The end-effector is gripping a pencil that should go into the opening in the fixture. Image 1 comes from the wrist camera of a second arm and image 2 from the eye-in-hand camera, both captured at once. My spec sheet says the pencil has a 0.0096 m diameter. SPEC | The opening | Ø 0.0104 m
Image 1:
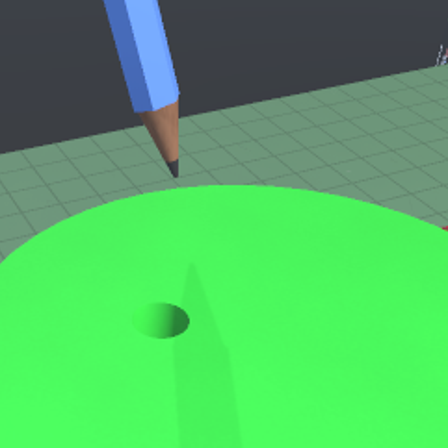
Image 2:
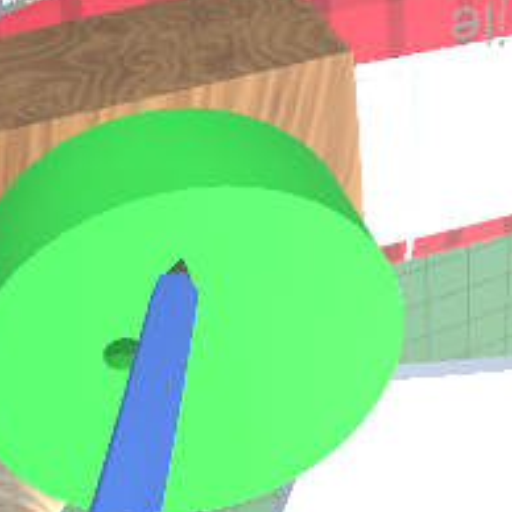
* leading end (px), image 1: [176, 176]
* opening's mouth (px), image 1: [160, 320]
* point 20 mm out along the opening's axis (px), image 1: [166, 223]
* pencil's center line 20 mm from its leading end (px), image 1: [150, 78]
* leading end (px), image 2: [181, 260]
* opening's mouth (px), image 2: [124, 354]
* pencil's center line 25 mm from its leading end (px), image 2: [169, 316]
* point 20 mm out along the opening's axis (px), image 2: [134, 413]
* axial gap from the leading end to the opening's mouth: 0.0094 m
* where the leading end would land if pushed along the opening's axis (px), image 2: [174, 235]
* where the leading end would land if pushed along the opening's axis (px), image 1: [173, 217]
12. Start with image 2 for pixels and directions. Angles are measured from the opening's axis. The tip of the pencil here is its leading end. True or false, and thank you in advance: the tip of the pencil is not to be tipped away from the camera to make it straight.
True
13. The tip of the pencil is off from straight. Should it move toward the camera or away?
toward
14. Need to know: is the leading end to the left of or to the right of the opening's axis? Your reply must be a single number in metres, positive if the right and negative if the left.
0.0169
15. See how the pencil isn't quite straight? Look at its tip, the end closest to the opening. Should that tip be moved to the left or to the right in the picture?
Left
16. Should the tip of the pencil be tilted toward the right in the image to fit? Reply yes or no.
no
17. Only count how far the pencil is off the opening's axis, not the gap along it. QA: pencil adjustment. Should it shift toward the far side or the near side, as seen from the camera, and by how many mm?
Far side, 30.3 mm
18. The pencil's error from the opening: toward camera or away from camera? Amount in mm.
Toward camera, 30.3 mm.
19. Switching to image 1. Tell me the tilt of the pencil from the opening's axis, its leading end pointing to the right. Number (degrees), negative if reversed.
17.7
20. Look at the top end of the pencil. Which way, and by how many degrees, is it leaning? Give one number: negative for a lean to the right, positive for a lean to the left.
+17.7°
